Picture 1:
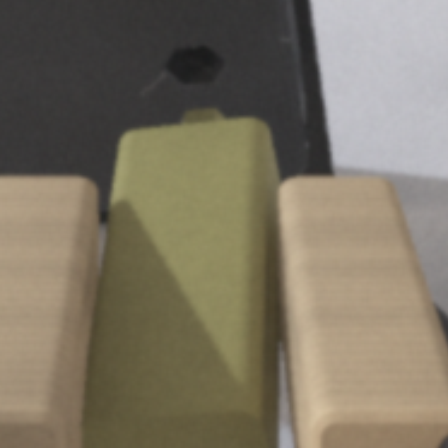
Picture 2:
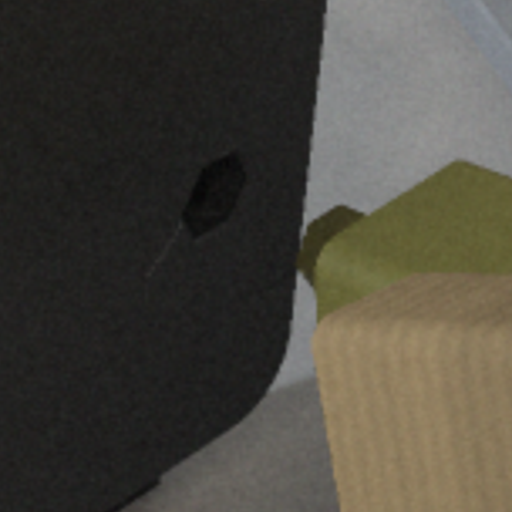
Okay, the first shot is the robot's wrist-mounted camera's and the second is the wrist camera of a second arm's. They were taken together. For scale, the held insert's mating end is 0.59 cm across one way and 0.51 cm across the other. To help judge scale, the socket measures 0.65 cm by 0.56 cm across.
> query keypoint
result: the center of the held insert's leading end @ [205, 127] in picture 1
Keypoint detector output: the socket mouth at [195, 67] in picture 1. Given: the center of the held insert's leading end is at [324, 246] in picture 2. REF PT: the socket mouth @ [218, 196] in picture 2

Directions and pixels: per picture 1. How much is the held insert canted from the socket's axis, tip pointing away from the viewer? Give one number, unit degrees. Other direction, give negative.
+8
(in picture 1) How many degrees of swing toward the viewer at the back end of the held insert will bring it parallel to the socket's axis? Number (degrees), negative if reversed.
-8
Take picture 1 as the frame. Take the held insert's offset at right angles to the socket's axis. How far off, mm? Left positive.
-1.1 mm
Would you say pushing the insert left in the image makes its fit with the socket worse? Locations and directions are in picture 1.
No
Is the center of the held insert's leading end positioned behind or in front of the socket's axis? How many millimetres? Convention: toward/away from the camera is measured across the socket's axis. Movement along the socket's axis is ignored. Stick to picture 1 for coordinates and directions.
0.0 mm
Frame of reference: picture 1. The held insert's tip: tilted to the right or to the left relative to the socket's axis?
Right
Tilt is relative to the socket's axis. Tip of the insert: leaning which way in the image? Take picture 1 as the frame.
Right
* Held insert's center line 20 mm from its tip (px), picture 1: [192, 277]
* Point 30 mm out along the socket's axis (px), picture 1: [192, 314]
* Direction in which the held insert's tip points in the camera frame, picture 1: [0.06, -0.50, 0.86]
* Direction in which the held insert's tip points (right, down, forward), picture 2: [-0.66, -0.34, 0.68]
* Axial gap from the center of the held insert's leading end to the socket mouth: 8.3 mm
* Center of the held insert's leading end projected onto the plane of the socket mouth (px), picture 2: [228, 193]
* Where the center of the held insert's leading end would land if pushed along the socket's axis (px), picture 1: [205, 68]
